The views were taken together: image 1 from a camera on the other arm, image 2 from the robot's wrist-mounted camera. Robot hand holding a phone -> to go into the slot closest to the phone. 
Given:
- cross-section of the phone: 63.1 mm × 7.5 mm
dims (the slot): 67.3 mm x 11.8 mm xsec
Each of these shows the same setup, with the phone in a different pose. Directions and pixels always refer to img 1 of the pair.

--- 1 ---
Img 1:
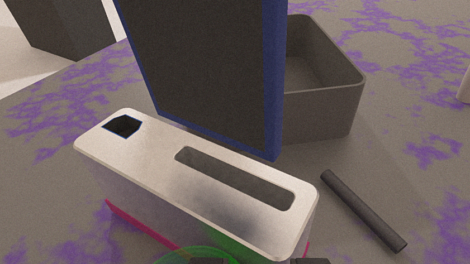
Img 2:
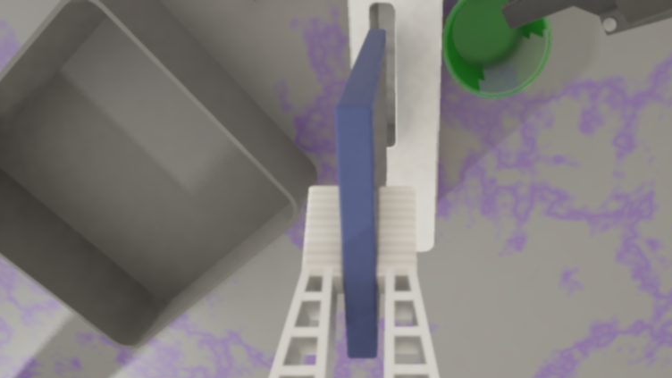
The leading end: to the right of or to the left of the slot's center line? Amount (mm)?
left, 4.7 mm
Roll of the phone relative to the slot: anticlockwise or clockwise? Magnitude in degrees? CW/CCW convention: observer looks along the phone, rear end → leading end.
0°
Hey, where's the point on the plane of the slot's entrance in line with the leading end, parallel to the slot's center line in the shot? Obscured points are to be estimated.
(220, 169)
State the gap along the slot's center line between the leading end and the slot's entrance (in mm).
25.8 mm

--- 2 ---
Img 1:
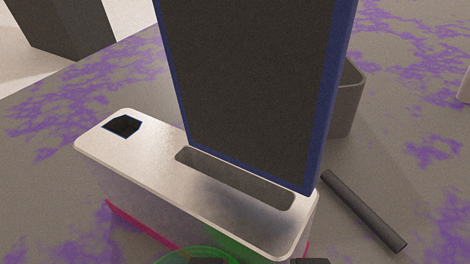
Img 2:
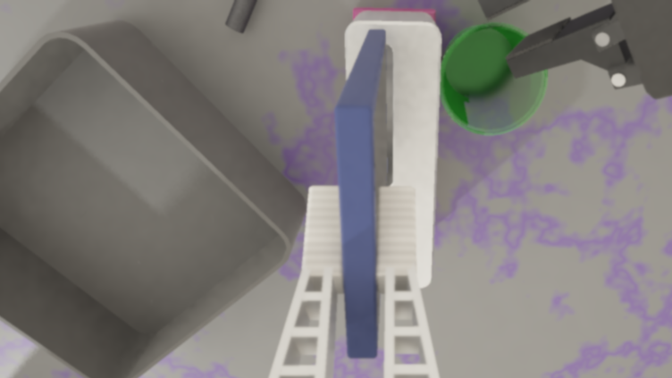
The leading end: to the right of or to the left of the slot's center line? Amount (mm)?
right, 8.4 mm
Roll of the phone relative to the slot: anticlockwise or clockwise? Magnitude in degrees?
0°
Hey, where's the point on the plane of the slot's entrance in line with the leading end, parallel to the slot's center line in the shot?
(247, 181)
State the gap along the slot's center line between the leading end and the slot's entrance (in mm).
12.9 mm

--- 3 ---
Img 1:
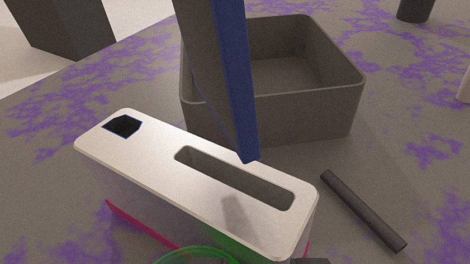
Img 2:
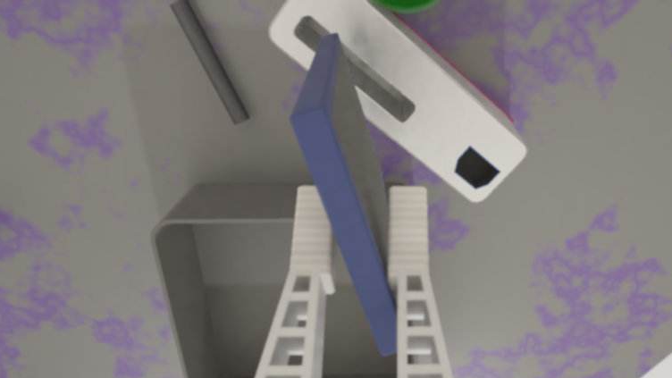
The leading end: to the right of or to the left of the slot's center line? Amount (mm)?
left, 0.1 mm
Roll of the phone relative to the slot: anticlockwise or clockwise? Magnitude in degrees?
clockwise, 35°
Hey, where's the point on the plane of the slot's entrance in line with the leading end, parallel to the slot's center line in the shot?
(228, 159)
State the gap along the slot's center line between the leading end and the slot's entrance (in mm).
29.1 mm

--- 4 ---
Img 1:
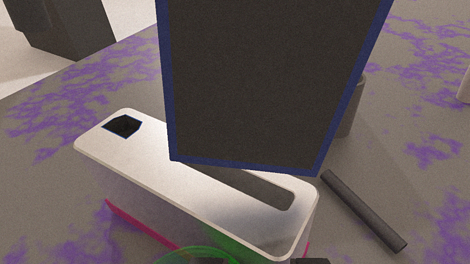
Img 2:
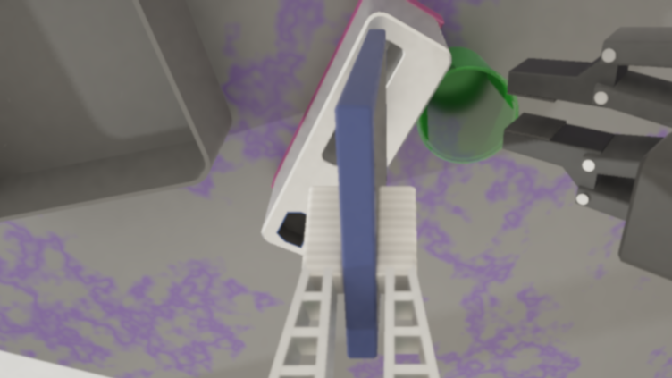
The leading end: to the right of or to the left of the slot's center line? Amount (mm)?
right, 7.0 mm
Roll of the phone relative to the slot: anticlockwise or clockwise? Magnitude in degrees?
anticlockwise, 29°
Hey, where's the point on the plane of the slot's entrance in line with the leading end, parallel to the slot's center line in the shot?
(245, 187)
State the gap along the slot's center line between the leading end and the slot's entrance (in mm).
17.2 mm
